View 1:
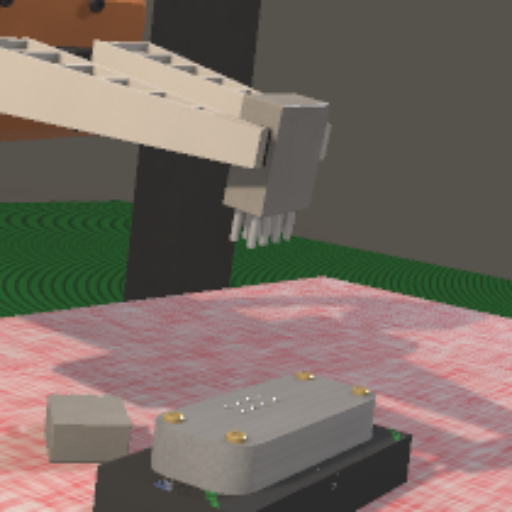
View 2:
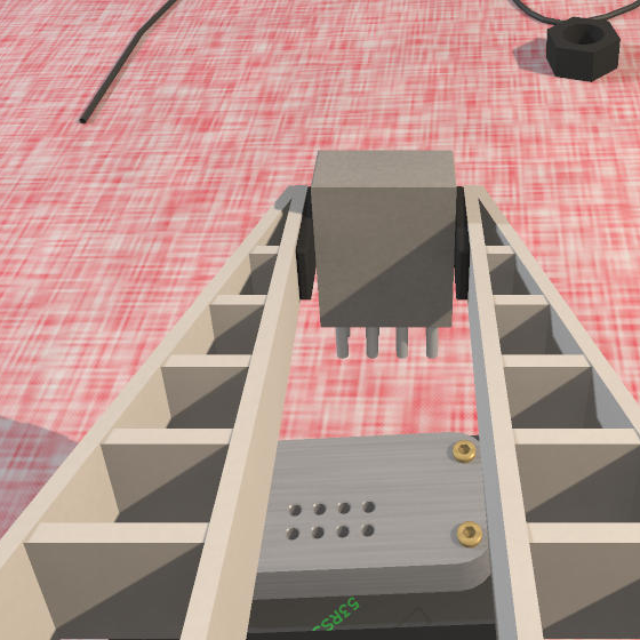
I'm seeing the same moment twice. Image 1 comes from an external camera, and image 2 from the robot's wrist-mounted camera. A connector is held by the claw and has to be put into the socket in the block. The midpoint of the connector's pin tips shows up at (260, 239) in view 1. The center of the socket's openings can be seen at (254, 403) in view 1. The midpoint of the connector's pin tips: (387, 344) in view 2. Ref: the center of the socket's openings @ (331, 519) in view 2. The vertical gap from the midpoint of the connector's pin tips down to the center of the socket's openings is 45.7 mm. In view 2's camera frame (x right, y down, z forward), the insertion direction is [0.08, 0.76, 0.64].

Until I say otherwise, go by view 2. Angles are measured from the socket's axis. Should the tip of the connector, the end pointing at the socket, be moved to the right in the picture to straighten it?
Yes
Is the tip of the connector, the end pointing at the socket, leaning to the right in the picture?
No
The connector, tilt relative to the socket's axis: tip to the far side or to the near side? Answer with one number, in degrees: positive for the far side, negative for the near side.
-7
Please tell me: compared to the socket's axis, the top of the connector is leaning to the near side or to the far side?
far side
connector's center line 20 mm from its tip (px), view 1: (276, 161)
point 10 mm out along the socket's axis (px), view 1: (258, 366)
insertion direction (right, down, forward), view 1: [-0.11, 0.99, 0.05]
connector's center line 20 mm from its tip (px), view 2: (386, 250)
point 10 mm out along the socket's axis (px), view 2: (323, 493)
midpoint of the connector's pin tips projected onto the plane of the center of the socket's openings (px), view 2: (408, 486)
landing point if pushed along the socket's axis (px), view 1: (240, 421)
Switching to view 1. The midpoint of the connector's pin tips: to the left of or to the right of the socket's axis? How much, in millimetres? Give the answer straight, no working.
3.0 mm left
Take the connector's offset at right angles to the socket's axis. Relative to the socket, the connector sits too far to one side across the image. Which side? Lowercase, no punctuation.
left
